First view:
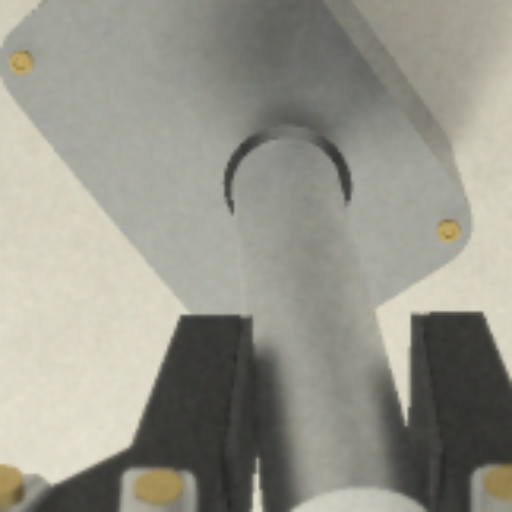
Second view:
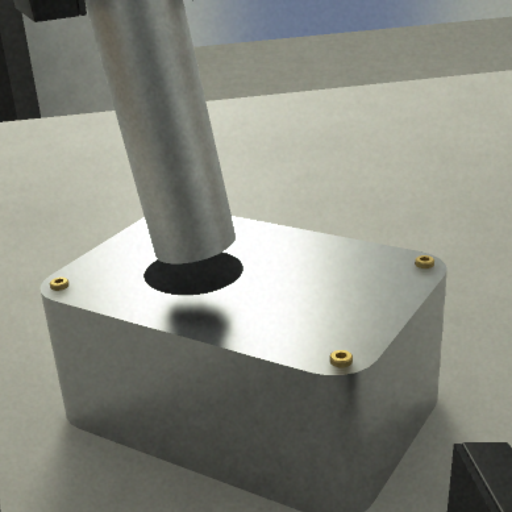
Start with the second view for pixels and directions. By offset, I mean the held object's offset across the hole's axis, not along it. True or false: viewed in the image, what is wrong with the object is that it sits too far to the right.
True
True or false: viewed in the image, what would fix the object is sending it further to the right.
False
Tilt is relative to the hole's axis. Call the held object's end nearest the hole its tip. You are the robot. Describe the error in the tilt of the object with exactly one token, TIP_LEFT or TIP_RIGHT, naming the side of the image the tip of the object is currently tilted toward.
TIP_RIGHT
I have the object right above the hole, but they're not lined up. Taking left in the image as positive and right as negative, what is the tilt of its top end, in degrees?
8°
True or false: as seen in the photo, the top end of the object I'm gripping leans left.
True
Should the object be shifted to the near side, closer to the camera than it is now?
No
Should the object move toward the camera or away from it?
away
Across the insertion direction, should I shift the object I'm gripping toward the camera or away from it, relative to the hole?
I should shift it away from the camera.
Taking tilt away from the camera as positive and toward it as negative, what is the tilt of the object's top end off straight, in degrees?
+3°
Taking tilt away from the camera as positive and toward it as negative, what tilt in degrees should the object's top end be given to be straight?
-3°
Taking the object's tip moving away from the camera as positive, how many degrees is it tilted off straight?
-3°
